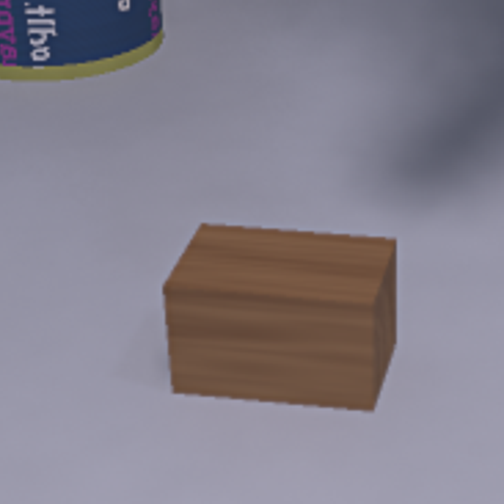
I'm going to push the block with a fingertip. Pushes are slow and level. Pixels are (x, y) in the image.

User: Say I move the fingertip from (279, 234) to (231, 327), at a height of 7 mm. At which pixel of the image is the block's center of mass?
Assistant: (285, 315)

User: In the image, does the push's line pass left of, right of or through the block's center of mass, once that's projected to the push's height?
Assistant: Left of it

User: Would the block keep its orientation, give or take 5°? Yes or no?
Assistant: No
